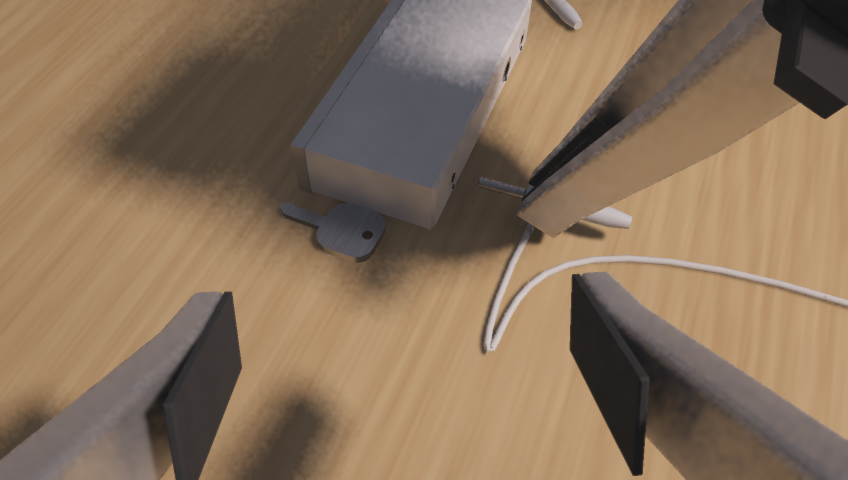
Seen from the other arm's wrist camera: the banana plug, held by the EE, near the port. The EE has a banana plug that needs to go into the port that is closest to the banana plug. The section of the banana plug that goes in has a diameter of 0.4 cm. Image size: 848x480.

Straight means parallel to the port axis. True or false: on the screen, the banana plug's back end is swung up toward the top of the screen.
True
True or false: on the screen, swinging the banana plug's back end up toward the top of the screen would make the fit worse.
True
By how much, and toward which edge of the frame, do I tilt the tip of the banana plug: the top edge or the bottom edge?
2° toward the top edge
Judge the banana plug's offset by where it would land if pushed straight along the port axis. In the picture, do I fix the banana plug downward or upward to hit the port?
Fix it downward in the picture.
